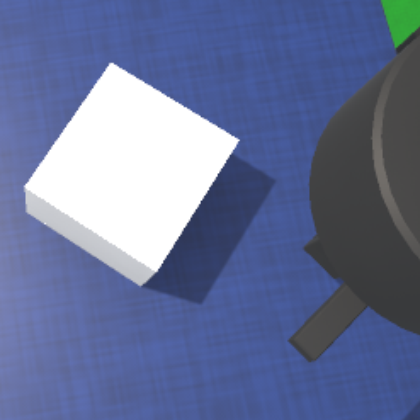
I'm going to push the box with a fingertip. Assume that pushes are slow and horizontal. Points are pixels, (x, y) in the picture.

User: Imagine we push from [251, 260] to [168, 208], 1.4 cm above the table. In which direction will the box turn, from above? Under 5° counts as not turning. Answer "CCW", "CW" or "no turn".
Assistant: no turn
